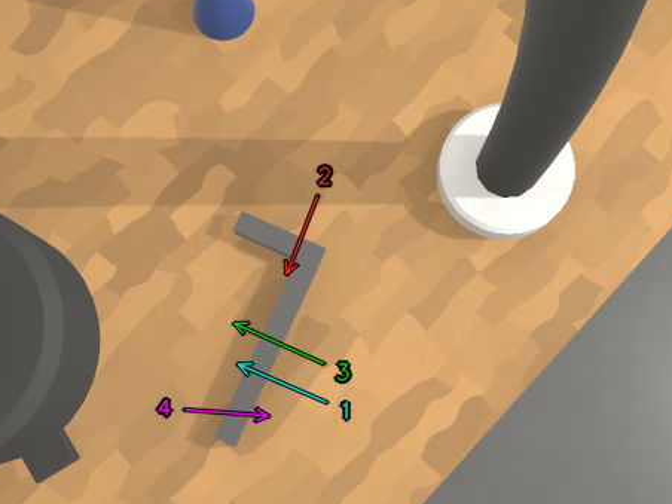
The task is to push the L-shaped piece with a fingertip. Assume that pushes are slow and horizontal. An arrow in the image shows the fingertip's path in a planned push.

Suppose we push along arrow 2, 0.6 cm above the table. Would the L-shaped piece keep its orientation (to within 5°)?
Yes
